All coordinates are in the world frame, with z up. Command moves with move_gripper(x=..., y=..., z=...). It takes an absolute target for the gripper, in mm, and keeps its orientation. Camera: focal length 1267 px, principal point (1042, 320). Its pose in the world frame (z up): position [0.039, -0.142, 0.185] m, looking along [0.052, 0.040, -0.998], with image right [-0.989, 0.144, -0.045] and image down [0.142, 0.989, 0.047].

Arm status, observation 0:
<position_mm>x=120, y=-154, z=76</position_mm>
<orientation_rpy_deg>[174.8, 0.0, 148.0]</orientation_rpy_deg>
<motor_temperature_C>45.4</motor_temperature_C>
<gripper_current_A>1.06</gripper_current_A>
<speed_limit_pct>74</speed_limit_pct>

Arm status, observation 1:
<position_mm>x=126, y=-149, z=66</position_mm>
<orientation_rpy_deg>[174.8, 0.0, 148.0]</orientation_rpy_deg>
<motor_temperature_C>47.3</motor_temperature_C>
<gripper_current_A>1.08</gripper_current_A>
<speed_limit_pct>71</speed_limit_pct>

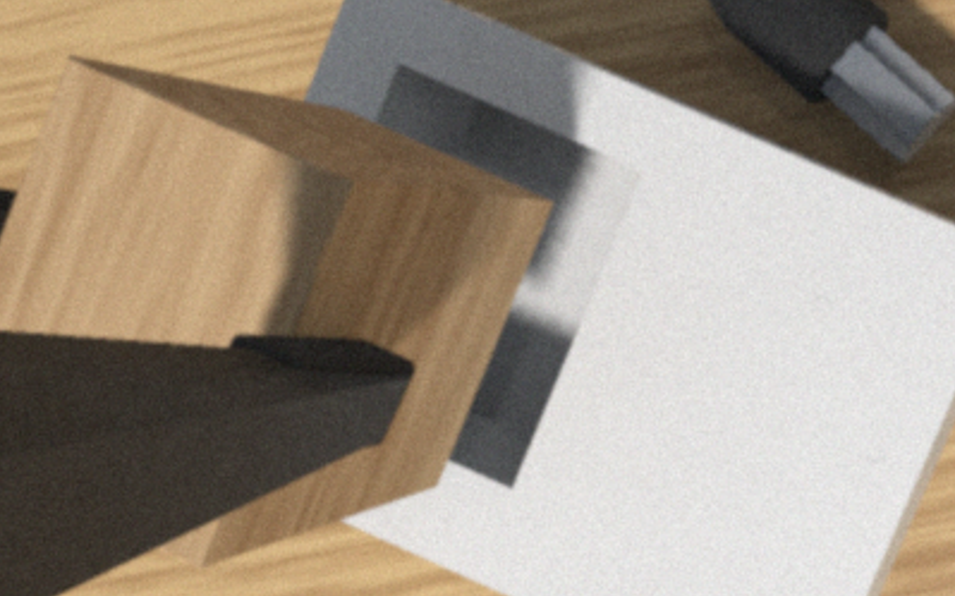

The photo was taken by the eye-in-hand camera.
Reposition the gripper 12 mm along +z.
move_gripper(x=126, y=-149, z=78)

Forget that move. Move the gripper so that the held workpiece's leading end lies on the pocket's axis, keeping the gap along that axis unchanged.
move_gripper(x=121, y=-151, z=66)

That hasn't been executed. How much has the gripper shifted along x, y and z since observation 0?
x=6, y=5, z=-10

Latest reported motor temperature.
47.3 C
